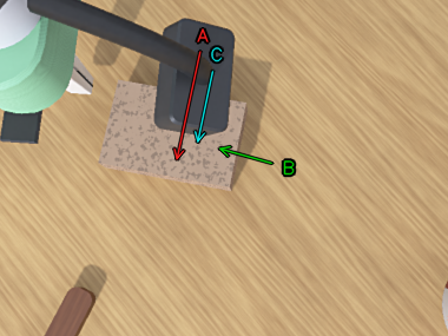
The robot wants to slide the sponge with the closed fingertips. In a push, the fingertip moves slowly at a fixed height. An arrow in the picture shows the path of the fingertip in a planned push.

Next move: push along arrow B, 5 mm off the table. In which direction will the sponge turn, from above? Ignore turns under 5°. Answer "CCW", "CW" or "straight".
straight

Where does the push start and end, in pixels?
From (271, 163) to (220, 148)
